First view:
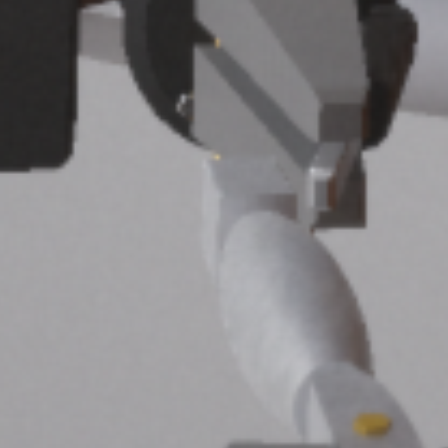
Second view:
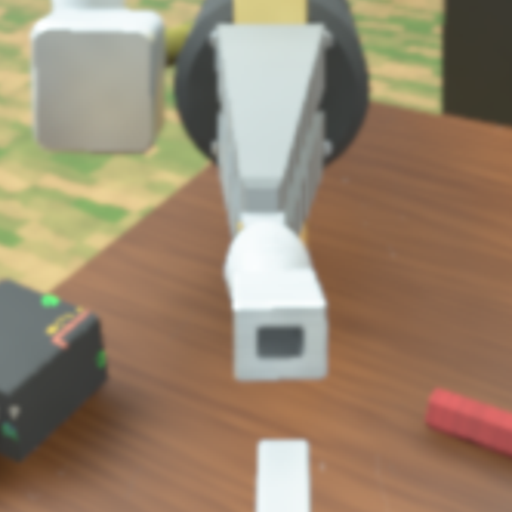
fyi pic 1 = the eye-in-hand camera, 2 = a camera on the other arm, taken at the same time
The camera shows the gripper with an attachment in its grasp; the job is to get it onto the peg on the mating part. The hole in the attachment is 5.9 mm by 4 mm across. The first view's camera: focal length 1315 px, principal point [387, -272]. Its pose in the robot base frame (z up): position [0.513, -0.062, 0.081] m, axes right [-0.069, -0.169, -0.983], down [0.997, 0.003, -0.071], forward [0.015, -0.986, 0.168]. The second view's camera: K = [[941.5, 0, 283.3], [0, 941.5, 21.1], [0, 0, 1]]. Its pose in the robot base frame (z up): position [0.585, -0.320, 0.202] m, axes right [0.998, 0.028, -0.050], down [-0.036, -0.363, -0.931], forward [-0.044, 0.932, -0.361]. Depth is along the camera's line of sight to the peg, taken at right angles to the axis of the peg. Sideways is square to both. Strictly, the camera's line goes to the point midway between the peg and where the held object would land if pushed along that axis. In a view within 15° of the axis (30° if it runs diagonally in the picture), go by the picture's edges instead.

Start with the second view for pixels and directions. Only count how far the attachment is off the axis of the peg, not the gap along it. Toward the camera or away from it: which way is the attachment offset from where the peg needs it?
Toward

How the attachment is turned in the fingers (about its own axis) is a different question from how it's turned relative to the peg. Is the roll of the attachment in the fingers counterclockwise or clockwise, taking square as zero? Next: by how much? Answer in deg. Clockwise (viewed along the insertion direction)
0°

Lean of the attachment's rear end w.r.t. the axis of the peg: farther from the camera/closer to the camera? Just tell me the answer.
Farther

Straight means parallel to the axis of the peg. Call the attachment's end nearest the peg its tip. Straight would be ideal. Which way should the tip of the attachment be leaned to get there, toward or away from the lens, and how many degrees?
Away from the lens, 19°
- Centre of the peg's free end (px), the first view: [321, 192]
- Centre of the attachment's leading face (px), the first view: [237, 201]
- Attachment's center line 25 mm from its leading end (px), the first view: [267, 264]
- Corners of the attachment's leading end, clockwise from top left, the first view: [203, 158], [274, 155], [271, 243], [200, 247]
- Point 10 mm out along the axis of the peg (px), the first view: [309, 218]
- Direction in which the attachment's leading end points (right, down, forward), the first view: [-0.24, 0.07, 0.97]
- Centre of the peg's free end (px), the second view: [283, 448]
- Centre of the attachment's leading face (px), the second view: [280, 342]
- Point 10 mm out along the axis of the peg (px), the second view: [283, 391]
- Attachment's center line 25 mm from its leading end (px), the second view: [272, 291]
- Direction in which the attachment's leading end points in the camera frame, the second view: [0.05, -0.04, -1.00]
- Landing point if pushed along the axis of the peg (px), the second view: [280, 376]
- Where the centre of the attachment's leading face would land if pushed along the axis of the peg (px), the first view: [247, 185]
